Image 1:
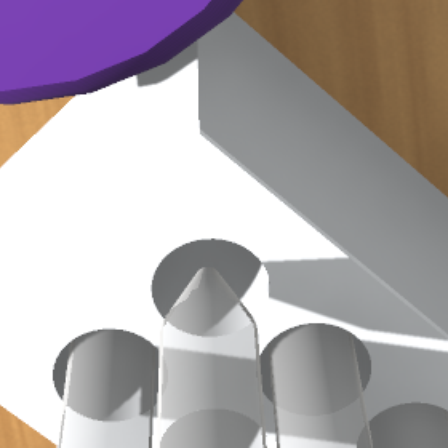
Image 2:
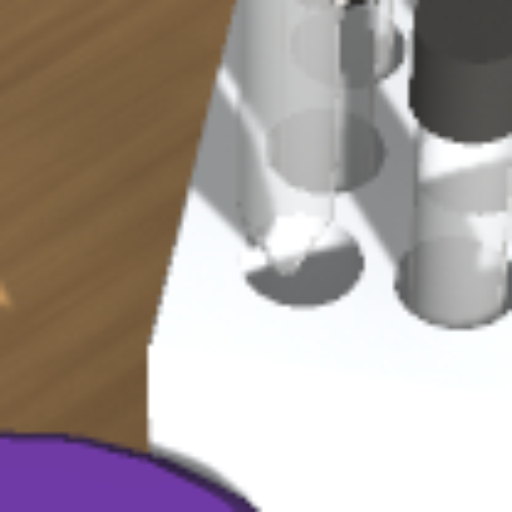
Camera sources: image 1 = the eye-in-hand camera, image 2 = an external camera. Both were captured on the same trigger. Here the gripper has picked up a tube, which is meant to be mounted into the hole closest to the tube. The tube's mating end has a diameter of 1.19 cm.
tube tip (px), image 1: x=207, y=276
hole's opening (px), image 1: x=210, y=288
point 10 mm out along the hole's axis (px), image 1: x=212, y=343
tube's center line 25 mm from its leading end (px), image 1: x=211, y=429
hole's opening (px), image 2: x=301, y=260
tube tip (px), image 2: x=284, y=266
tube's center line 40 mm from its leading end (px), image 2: x=289, y=37
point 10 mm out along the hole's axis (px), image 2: x=302, y=206
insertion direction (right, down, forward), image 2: [0.05, 0.74, 0.67]
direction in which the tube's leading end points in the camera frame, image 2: [0.05, 0.74, 0.67]
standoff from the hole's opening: 0.001 m
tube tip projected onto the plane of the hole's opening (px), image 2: x=284, y=272
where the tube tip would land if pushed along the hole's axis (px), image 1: x=207, y=270
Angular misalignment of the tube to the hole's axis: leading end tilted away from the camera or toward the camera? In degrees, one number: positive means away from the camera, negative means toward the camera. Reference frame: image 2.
0
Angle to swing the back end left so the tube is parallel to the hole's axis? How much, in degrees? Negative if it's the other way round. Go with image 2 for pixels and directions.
0
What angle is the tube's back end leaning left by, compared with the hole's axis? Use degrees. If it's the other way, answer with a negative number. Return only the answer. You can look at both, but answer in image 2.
0
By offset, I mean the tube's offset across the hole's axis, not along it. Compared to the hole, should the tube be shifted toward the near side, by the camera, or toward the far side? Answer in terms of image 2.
Toward the far side, 2 mm.
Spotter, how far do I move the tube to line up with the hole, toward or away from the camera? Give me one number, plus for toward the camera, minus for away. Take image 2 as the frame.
-2 mm
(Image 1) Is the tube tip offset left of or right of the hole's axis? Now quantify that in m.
0.000 m
